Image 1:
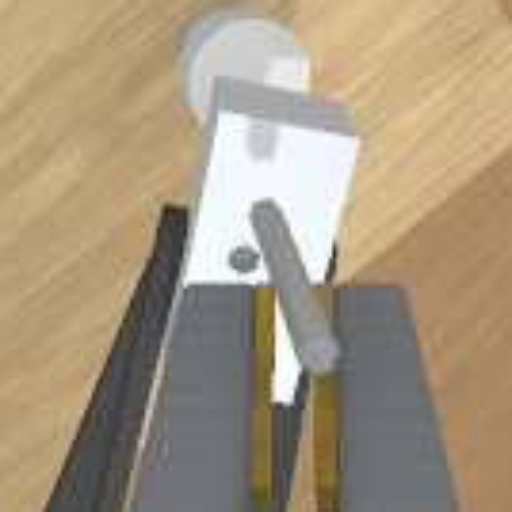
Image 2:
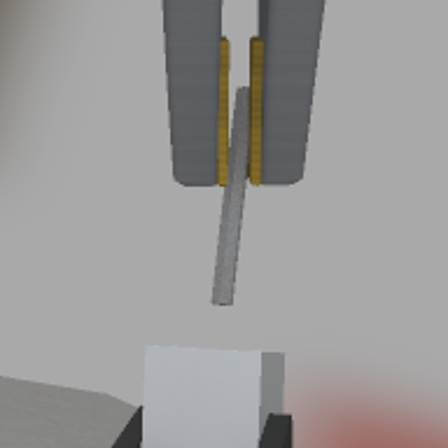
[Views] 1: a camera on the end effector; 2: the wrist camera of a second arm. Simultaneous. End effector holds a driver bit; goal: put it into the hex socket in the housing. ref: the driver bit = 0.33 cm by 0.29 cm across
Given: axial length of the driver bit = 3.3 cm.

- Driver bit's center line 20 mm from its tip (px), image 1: (294, 290)
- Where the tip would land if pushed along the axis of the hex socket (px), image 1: (260, 191)
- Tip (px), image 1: (264, 212)
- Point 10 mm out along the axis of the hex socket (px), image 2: (214, 278)
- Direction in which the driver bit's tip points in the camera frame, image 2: [-0.09, 0.98, -0.19]

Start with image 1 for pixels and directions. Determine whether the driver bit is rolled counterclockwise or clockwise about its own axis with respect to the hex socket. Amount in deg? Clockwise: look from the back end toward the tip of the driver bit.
Hard to tell from this view: probably between 34.0° clockwise and 2.0° clockwise. I'd look again from closer, or from another side.
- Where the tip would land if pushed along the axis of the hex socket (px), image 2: (219, 349)
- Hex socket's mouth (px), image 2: (210, 348)
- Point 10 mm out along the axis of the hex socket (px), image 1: (249, 296)

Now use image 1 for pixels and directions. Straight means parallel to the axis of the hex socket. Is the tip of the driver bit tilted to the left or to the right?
The tip is tilted to the left.

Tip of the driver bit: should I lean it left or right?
Right.
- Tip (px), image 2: (221, 305)

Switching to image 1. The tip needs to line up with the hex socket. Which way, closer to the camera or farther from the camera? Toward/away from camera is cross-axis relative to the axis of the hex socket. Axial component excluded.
Farther

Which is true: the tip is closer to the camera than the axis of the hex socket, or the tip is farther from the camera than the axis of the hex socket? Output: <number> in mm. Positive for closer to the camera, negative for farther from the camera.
+7.4
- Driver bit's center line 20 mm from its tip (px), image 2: (236, 172)
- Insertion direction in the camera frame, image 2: [-0.03, 0.98, -0.17]
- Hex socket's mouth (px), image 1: (244, 259)
